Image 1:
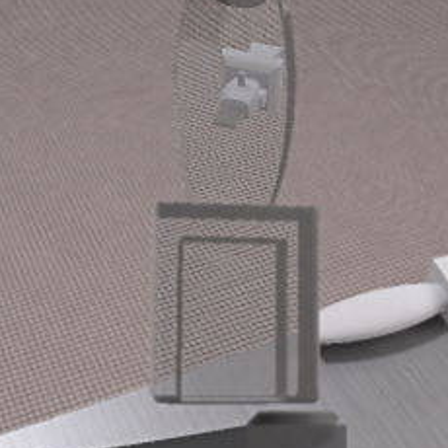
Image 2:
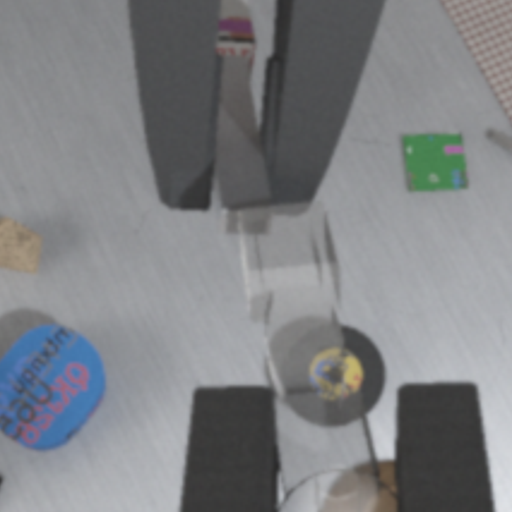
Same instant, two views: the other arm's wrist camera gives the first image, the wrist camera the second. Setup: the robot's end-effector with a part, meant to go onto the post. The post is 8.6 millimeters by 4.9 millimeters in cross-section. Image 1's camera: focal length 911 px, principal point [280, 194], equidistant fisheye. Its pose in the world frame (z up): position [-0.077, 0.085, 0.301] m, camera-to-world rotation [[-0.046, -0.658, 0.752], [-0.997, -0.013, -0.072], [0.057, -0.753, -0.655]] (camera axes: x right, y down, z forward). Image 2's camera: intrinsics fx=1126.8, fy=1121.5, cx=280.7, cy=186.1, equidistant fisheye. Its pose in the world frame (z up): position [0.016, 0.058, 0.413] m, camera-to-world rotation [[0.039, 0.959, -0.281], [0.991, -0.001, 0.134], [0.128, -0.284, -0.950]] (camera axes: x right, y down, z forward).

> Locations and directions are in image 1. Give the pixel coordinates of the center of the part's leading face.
[230, 399]
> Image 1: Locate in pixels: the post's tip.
[296, 411]
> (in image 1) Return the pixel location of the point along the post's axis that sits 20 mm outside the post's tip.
[295, 189]
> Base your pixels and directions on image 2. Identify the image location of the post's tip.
[246, 226]
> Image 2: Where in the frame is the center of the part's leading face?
[282, 229]
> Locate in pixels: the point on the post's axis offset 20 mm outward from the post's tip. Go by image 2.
[257, 306]
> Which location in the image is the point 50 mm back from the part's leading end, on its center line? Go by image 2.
[325, 453]
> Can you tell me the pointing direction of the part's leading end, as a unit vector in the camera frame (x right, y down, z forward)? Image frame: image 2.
[-0.11, -0.55, 0.83]
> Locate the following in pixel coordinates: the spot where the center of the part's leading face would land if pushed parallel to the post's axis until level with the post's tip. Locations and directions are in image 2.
[281, 225]
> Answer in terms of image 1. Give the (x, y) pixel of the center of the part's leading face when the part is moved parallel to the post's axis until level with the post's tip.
[230, 411]
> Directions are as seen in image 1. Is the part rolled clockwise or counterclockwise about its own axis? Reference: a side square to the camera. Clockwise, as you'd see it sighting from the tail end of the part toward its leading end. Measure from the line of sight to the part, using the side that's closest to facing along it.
counterclockwise
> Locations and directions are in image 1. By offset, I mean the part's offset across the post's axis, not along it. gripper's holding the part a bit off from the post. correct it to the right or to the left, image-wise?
to the right
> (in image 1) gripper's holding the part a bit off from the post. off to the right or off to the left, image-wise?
to the left
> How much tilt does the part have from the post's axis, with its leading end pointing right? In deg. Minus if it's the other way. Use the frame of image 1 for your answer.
0
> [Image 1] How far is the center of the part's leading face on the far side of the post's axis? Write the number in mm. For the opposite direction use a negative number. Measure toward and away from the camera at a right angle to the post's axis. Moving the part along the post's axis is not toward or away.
-0.5
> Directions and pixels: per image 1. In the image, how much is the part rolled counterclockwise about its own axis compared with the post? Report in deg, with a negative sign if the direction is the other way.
11
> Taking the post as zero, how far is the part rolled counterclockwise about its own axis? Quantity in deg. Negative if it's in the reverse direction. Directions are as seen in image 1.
11
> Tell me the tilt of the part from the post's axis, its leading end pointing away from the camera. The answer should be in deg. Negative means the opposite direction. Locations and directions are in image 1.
1
